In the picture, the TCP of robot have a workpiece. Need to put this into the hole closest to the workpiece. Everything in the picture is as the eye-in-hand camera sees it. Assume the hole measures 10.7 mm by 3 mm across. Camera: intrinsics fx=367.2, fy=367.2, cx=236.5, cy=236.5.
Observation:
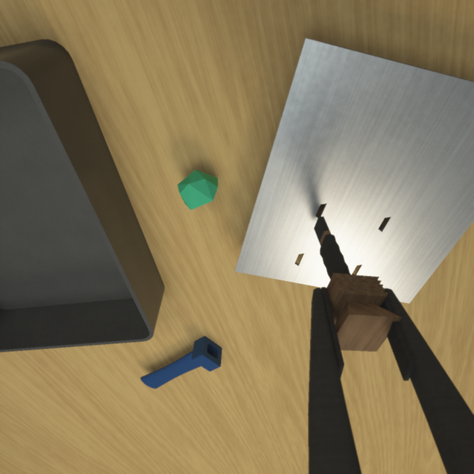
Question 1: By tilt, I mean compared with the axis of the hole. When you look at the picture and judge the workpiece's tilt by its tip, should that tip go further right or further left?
The tip should go further right.

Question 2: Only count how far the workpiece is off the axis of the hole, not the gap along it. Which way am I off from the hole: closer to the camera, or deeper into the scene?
Deeper into the scene.

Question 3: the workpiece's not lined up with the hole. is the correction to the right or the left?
to the right

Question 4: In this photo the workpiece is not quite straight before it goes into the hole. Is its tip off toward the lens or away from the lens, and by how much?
Toward the lens, 3.5°

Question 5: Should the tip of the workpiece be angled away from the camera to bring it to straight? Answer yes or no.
yes

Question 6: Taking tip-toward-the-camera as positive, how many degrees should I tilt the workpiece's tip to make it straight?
-3.5 degrees
